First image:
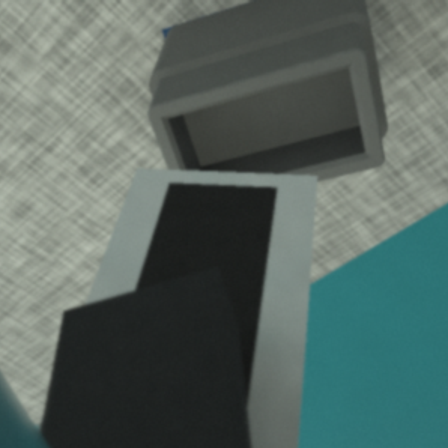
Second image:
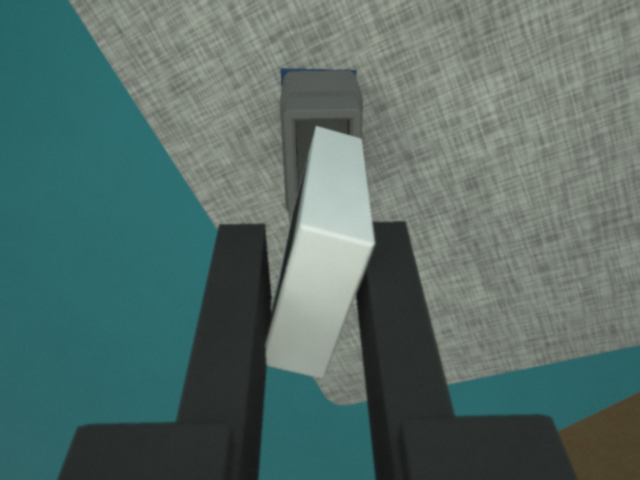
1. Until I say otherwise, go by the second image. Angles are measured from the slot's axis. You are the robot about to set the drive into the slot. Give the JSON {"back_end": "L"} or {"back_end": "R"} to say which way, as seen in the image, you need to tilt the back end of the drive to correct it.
{"back_end": "R"}
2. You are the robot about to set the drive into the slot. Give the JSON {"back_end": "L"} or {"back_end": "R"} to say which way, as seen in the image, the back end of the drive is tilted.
{"back_end": "L"}
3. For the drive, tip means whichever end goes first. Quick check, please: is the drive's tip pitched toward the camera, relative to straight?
No
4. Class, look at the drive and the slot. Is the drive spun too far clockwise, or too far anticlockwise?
clockwise
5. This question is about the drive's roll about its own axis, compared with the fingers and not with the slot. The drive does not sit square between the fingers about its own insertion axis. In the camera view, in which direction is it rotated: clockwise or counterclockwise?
Clockwise
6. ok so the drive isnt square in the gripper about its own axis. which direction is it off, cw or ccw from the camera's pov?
cw
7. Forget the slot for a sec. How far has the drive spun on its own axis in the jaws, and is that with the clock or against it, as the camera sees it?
16 degrees with the clock
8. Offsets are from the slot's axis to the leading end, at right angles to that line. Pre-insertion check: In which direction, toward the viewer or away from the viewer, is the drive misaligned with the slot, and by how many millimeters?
Toward the viewer, 7.5 mm
